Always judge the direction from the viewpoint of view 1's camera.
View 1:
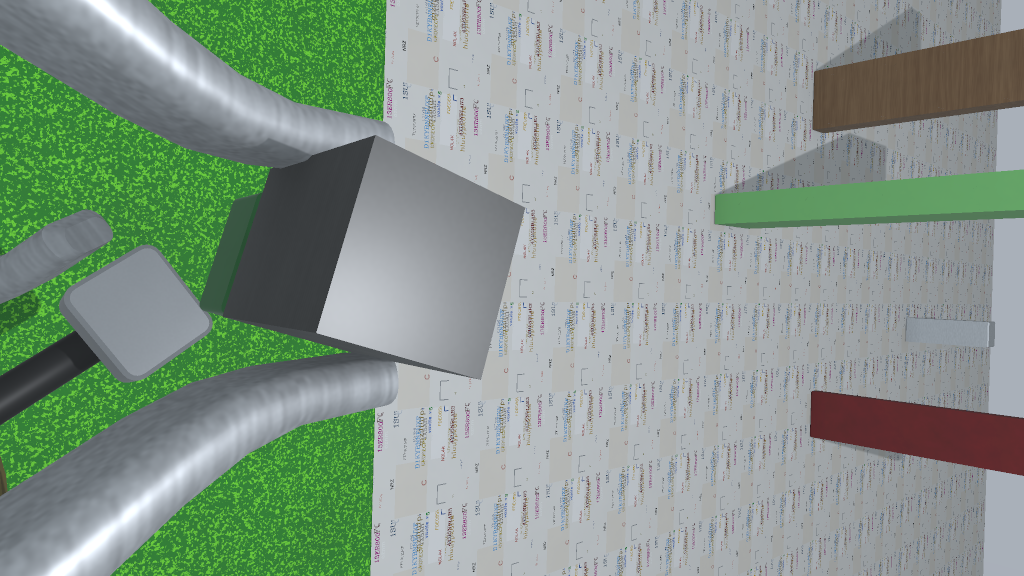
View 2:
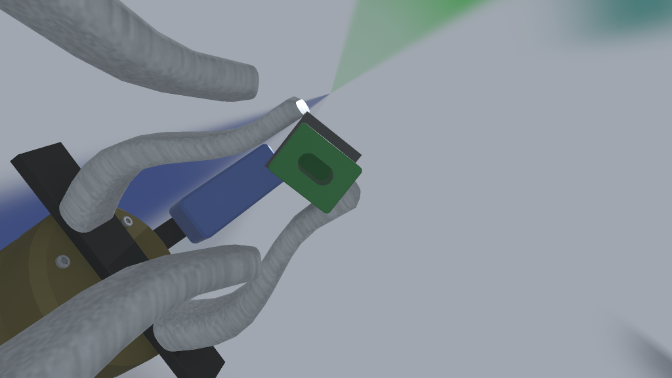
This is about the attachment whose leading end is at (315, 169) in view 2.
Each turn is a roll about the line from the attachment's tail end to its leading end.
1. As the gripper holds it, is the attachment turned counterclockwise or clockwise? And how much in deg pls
clockwise, 19 degrees
